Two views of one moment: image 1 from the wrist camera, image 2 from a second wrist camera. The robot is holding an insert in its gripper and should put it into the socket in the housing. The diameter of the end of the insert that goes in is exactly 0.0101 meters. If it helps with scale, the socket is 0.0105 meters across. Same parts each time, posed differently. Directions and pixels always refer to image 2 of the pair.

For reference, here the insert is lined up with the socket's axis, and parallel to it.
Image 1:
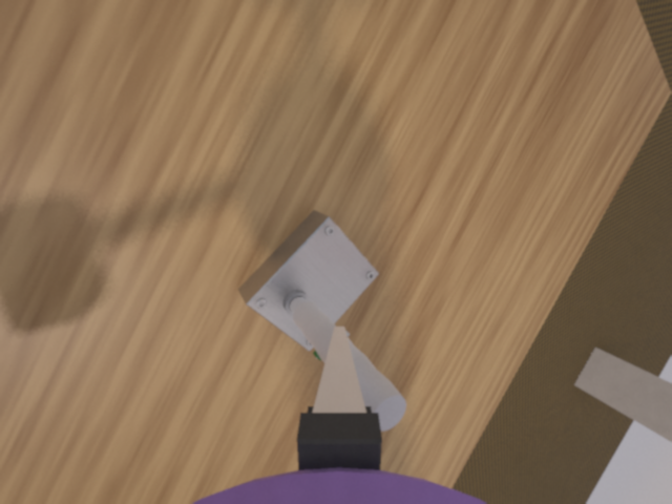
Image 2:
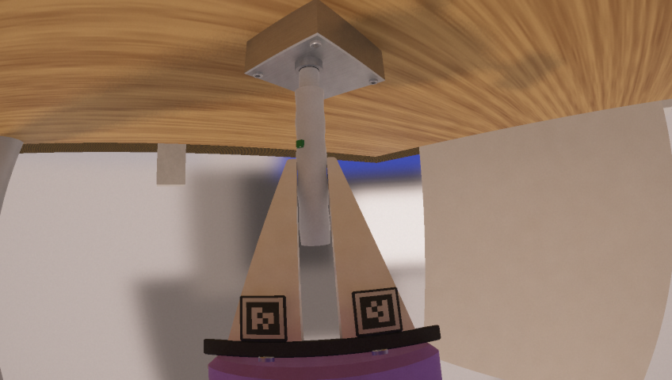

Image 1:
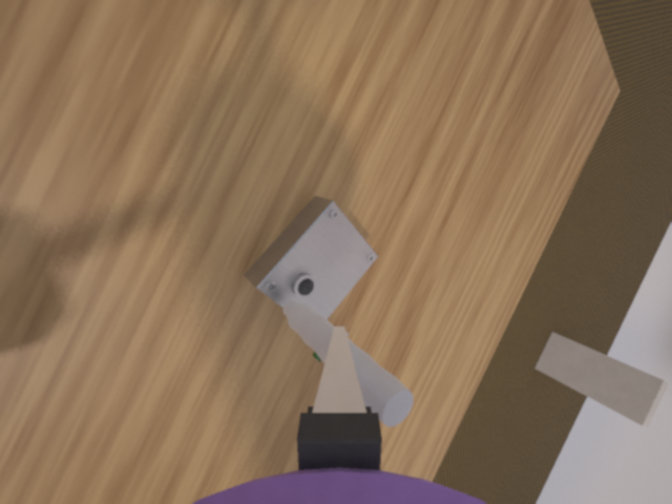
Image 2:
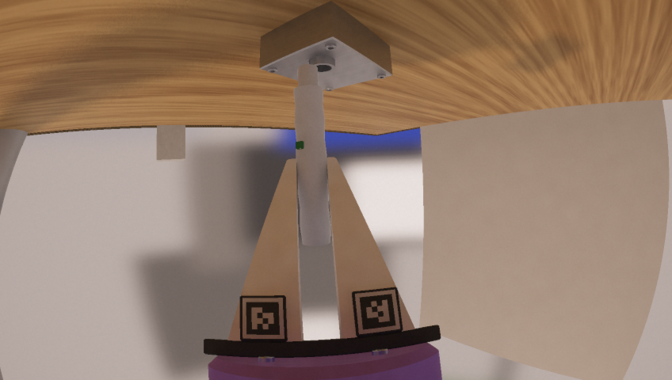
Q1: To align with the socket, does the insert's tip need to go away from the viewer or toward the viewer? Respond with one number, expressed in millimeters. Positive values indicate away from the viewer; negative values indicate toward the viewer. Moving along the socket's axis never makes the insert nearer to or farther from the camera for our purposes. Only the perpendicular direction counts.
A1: 11.7
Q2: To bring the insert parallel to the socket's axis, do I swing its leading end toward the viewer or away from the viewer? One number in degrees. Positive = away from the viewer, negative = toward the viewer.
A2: -1

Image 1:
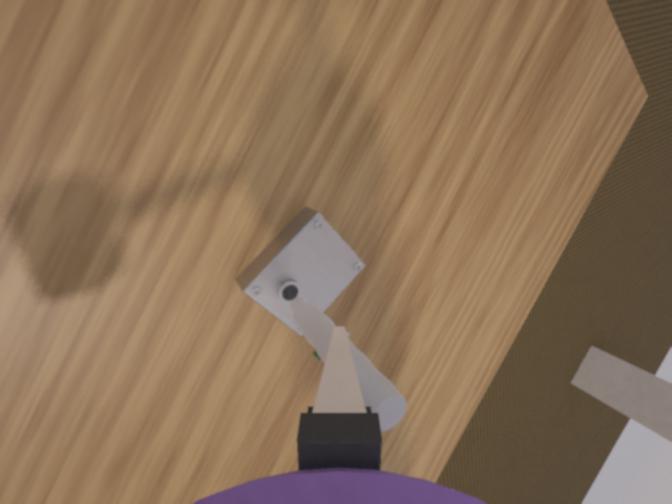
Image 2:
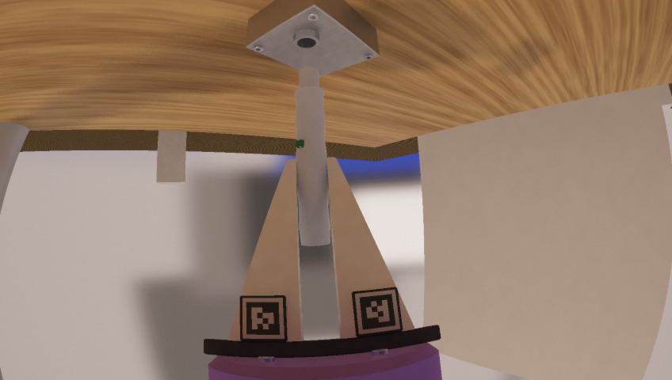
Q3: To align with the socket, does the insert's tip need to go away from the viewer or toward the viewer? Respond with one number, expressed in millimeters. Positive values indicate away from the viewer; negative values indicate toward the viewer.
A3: 2.1
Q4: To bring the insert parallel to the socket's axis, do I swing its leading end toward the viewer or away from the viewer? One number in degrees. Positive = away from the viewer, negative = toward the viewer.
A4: 0

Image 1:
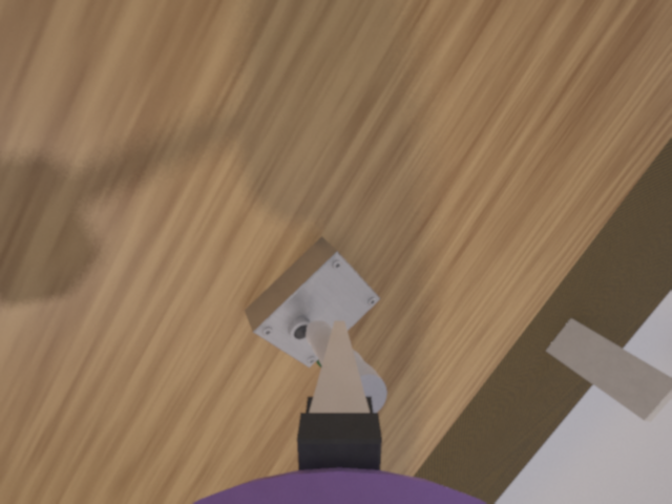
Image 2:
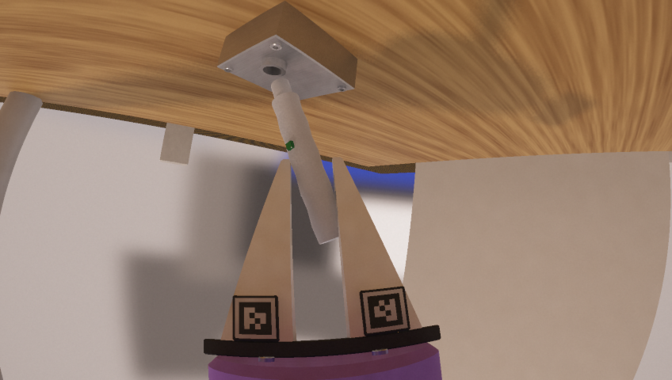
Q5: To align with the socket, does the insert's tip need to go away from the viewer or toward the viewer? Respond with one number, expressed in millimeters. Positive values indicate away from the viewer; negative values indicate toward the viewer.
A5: -5.1
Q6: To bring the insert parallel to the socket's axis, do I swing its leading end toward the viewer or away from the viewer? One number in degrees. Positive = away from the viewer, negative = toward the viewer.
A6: -17

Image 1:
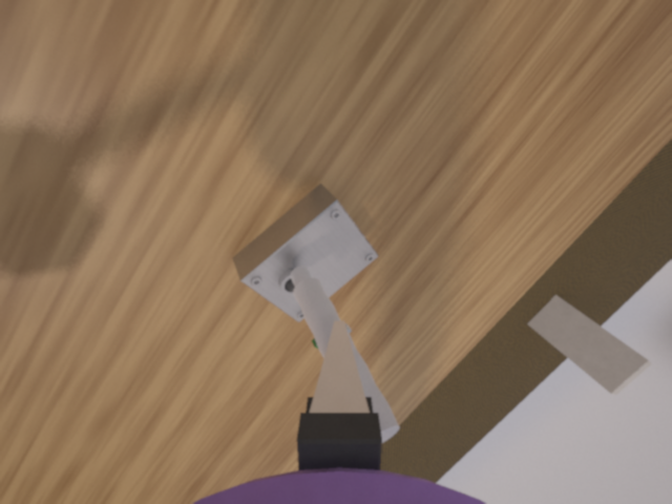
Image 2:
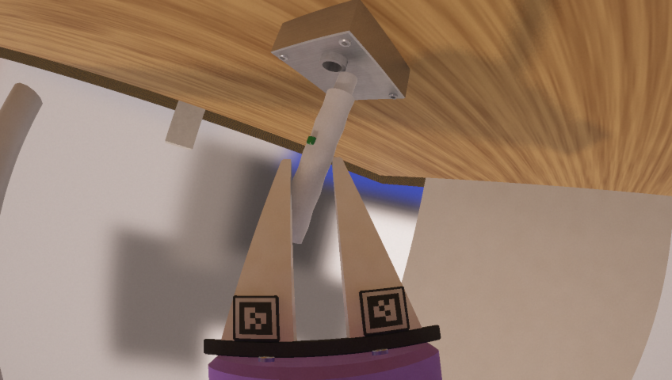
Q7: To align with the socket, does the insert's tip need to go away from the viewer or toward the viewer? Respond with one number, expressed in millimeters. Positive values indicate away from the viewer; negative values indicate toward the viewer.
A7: -1.5

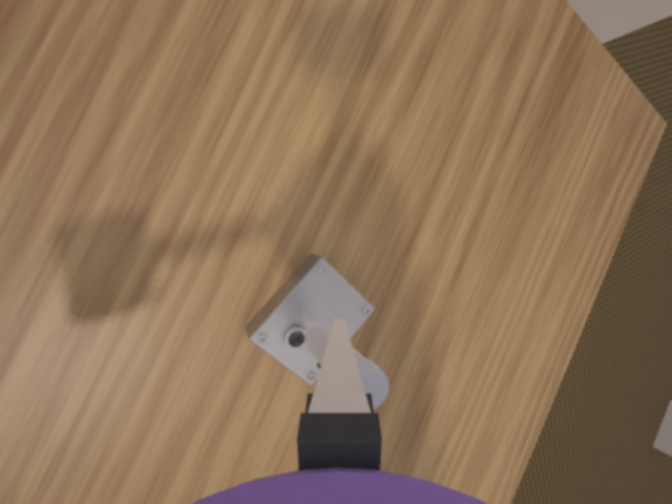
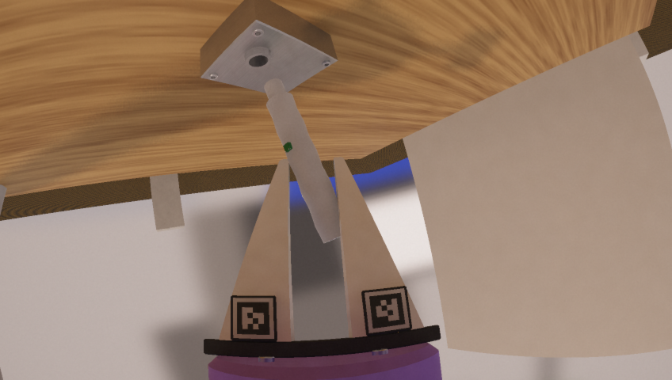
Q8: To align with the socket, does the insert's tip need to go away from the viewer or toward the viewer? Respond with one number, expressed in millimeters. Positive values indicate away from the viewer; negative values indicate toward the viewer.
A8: -6.9
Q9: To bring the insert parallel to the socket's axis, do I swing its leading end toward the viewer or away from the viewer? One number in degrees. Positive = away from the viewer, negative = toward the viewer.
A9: -5
